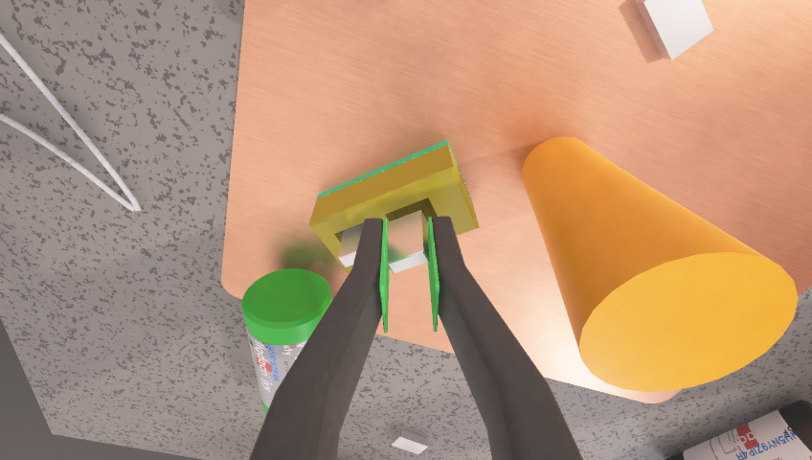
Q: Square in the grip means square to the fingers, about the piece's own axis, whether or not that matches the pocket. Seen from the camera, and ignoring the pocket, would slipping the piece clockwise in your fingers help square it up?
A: Yes
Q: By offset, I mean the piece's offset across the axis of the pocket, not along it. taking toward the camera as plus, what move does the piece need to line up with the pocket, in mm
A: -0.9 mm
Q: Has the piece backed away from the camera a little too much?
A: No
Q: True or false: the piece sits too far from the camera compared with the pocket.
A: False
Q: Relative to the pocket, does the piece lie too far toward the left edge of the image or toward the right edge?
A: It lies too far toward the left edge.
